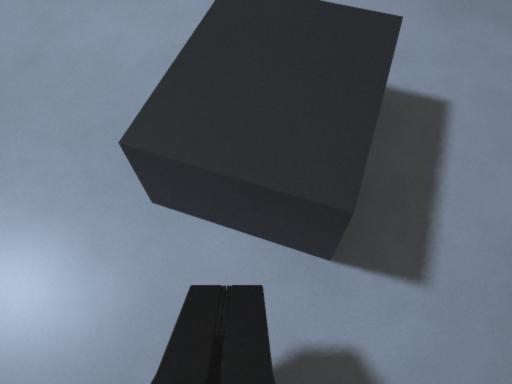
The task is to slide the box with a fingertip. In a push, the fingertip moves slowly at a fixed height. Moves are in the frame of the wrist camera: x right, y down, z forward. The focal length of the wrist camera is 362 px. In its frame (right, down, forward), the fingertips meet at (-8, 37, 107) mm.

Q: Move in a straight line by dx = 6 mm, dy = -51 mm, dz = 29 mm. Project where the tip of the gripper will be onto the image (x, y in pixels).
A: (250, 155)

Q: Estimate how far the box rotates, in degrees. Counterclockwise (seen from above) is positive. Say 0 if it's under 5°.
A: 0
